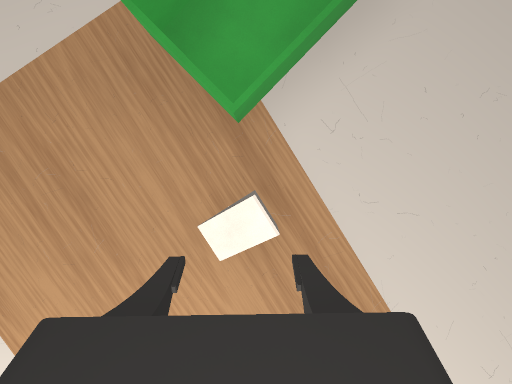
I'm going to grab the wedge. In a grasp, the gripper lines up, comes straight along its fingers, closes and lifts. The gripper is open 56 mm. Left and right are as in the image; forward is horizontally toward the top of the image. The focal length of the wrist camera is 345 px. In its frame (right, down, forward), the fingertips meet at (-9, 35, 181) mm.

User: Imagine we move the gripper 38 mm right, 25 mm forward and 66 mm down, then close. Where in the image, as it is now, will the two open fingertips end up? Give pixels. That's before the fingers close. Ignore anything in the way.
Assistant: (256, 197) and (335, 196)

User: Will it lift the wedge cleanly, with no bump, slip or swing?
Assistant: No
